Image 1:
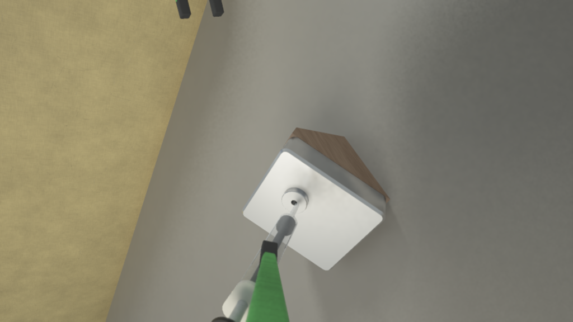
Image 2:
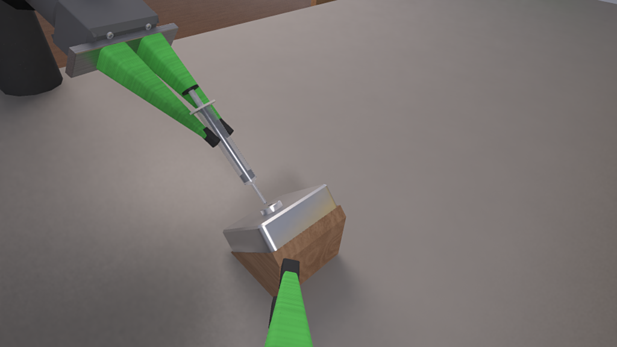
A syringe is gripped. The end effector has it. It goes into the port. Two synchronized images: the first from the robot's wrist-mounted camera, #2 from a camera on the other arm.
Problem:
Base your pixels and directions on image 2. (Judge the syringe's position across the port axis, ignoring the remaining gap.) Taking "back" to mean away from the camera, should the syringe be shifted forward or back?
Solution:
forward
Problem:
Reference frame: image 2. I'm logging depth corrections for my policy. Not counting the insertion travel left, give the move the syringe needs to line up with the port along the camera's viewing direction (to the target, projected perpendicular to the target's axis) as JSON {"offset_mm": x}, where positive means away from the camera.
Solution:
{"offset_mm": -1}
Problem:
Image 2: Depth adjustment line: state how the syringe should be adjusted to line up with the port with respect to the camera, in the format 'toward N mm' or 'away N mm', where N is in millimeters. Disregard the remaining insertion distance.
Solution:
toward 1 mm
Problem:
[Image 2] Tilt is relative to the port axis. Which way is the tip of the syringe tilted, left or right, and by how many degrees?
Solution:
Right, 6.0 degrees
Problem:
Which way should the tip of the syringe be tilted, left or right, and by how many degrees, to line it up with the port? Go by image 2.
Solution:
Left, 6.0 degrees
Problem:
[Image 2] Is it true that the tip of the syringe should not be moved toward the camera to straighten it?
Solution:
No
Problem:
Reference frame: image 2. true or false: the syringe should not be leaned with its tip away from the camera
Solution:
true
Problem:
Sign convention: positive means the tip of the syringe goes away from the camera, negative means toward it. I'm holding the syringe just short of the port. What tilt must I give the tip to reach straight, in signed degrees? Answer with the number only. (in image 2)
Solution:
-6.7
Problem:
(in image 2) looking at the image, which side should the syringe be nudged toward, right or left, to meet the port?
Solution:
right
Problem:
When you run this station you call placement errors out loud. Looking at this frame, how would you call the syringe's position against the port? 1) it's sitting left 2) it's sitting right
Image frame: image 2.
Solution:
1
